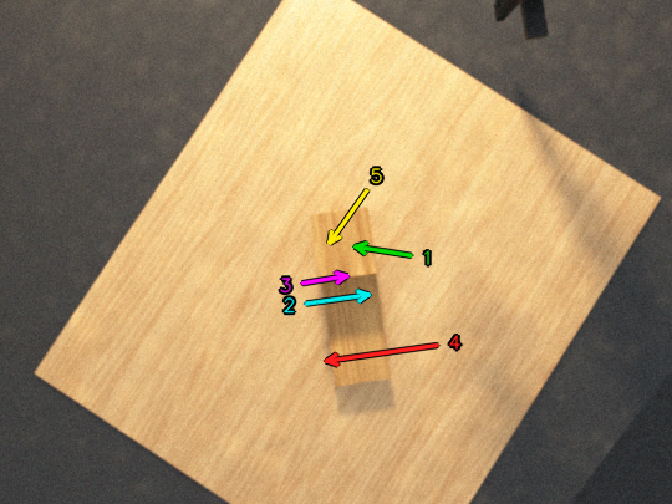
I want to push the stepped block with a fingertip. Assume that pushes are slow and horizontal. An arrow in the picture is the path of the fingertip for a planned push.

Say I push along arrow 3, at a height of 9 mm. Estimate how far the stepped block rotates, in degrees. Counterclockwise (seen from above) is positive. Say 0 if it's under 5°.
0
